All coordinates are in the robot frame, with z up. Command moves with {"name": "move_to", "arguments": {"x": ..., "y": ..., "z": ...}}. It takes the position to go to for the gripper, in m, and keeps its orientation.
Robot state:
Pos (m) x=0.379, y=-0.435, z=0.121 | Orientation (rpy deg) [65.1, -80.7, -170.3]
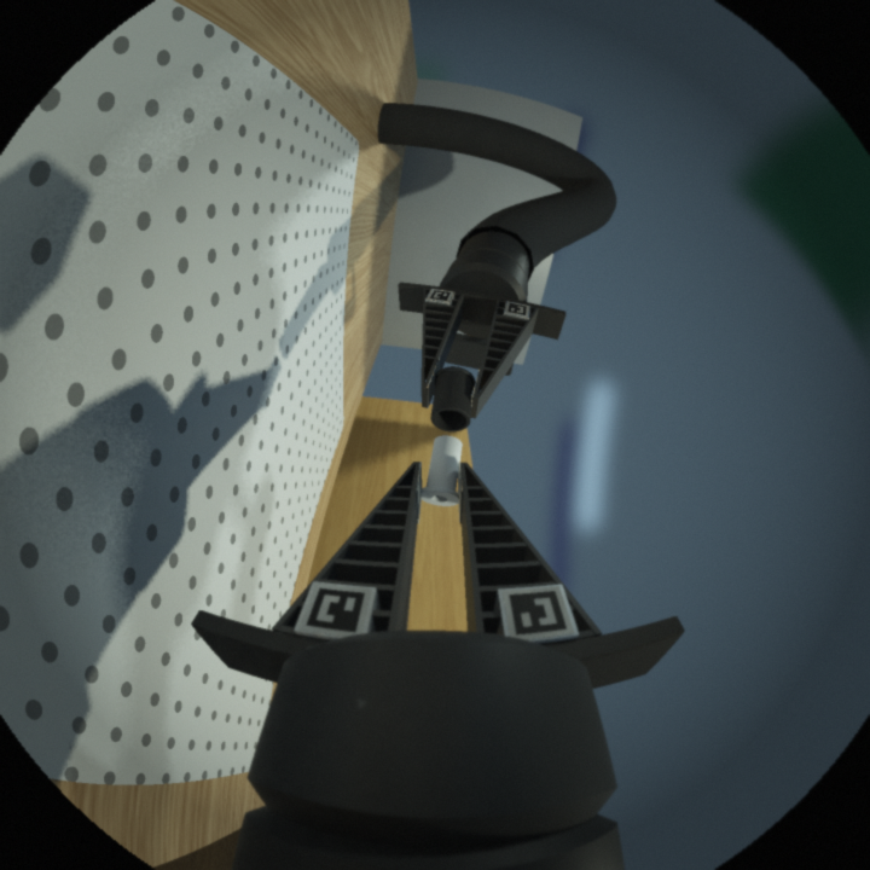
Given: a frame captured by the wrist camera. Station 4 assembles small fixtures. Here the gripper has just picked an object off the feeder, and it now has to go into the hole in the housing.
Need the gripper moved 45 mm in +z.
{"name": "move_to", "arguments": {"x": 0.379, "y": -0.435, "z": 0.166}}
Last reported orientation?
[65.1, -80.7, -170.3]
